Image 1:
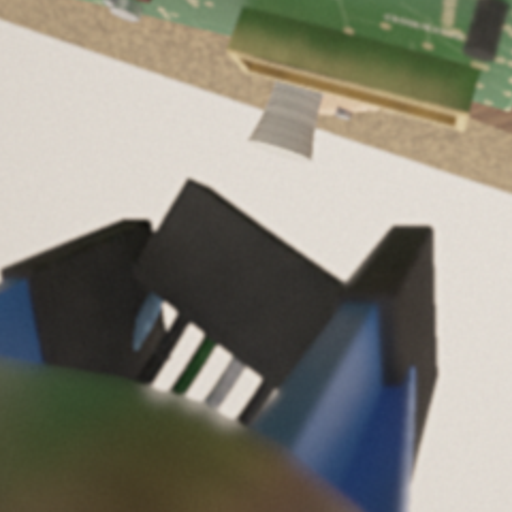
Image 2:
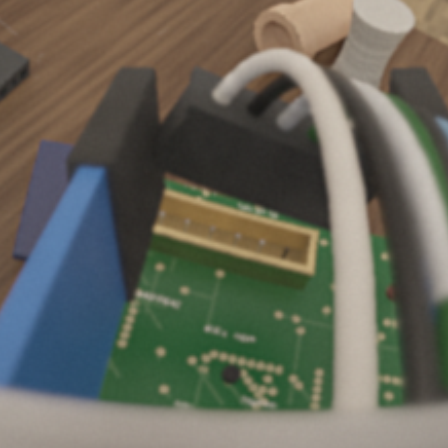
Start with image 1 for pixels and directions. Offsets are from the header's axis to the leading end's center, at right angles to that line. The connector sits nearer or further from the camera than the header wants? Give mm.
Nearer, 8.3 mm.
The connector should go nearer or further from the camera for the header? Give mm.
Further, 8.3 mm.
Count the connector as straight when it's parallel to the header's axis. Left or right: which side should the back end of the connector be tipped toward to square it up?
Right
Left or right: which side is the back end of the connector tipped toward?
Left
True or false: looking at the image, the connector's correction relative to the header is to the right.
True
